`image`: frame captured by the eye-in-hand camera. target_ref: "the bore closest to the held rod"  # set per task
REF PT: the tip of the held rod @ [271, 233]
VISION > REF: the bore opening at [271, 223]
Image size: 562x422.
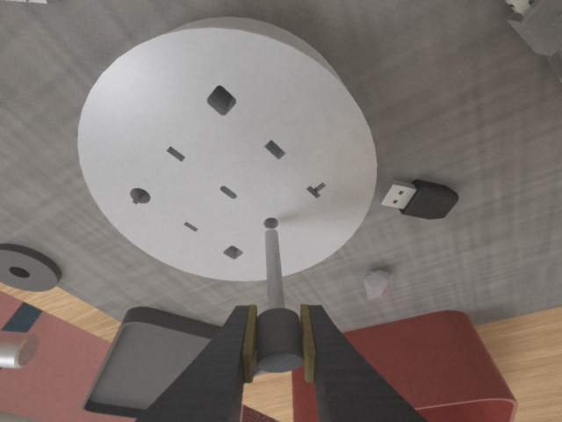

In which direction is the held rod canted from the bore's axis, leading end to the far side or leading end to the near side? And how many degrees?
0.2° to the far side
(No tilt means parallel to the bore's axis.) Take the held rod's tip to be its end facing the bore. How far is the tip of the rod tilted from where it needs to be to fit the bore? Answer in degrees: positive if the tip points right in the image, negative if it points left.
-3.8°
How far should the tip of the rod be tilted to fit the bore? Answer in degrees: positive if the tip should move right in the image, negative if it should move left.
+3.8°
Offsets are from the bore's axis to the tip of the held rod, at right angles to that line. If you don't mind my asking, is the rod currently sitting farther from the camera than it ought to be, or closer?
closer
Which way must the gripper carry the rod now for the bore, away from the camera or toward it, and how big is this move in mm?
Away from the camera, 1 mm.
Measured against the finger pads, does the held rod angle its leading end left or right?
left
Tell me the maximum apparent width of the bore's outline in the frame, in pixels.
15
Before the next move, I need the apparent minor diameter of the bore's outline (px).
11
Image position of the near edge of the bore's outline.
[271, 218]
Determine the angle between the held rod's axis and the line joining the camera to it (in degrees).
44.3
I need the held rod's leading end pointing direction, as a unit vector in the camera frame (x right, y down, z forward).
[-0.08, -0.63, 0.77]
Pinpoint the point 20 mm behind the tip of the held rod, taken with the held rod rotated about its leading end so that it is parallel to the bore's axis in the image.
[270, 279]
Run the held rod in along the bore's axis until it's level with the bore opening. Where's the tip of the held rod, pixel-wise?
[271, 221]
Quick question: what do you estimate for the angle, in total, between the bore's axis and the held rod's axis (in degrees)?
3.8
